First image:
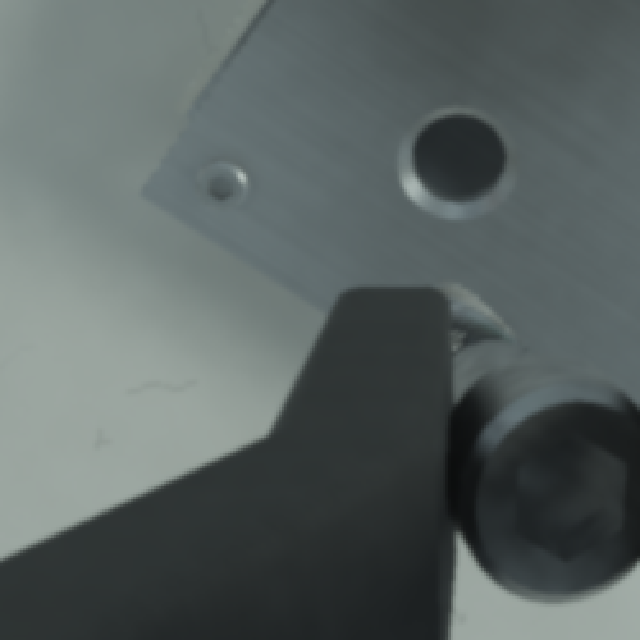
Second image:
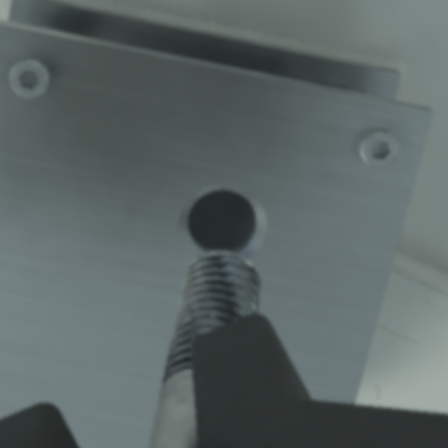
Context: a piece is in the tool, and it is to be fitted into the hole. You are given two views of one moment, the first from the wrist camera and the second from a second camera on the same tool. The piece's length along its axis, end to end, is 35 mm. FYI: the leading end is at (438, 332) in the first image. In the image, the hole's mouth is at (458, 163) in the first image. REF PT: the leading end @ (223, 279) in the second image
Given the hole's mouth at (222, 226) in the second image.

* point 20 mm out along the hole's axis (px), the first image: (445, 262)
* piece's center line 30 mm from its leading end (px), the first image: (544, 465)
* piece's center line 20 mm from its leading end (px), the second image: (197, 427)
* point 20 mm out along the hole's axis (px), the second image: (231, 292)
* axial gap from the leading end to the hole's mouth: 2.46 cm
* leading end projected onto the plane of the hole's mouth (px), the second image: (213, 199)
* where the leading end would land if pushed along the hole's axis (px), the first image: (455, 200)
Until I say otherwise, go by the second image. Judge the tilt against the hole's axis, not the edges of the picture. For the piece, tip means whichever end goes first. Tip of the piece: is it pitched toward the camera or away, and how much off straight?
Toward, 17°
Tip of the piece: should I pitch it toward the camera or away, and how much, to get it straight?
Away, 17°
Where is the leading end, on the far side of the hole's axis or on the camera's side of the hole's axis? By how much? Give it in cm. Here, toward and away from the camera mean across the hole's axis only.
camera's side, 0.35 cm
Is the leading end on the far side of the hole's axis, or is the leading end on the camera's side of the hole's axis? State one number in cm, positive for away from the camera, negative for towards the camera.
-0.35
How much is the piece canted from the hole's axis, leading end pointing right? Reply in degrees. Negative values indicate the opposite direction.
11
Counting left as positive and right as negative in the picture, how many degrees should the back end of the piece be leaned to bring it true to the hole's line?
-11°
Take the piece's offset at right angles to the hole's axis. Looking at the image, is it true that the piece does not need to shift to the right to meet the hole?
No
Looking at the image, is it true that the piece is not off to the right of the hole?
Yes
